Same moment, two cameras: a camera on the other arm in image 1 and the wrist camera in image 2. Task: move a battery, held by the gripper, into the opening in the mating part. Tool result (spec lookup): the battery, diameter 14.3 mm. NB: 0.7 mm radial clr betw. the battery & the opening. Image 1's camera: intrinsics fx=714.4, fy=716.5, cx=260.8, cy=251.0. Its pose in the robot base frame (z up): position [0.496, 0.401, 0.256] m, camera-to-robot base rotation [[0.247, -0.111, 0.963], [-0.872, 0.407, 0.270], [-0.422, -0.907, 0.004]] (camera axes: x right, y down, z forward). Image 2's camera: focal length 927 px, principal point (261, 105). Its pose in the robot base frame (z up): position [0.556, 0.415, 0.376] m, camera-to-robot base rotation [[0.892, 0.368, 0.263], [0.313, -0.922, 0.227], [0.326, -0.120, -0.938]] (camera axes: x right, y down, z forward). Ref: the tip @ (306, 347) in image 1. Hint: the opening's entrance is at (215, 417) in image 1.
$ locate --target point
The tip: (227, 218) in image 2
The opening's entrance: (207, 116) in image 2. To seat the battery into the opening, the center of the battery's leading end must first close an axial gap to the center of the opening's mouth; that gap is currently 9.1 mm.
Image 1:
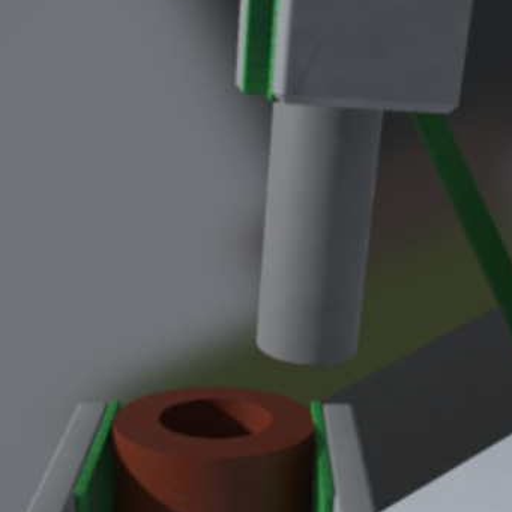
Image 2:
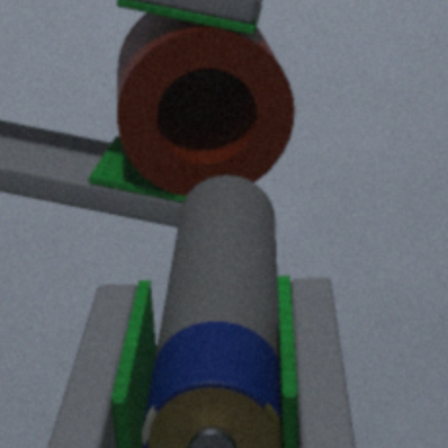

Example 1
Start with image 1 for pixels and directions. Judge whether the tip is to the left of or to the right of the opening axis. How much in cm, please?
1.24 cm right
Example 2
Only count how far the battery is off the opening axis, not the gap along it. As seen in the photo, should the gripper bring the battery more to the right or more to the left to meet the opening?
It should bring it more to the left.
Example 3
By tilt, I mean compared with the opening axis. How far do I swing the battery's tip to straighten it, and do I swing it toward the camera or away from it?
8°, toward the camera
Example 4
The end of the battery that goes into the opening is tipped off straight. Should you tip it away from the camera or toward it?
toward
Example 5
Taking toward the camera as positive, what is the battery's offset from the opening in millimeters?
-4.7 mm
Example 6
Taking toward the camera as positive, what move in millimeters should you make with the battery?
4.7 mm
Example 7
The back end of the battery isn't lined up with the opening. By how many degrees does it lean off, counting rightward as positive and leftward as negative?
+2°
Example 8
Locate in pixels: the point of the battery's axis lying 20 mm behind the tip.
(318, 210)
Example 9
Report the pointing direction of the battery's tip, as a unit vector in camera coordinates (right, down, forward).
[-0.07, 0.96, 0.25]
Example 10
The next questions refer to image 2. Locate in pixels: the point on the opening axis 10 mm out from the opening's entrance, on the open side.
(213, 139)
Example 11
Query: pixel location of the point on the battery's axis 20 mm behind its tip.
(223, 287)
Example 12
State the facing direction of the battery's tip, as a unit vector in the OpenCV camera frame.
[0.00, -0.34, 0.94]
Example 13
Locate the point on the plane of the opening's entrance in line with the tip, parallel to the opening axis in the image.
(221, 193)
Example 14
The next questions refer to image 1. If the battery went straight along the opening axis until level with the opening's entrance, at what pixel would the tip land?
(303, 408)
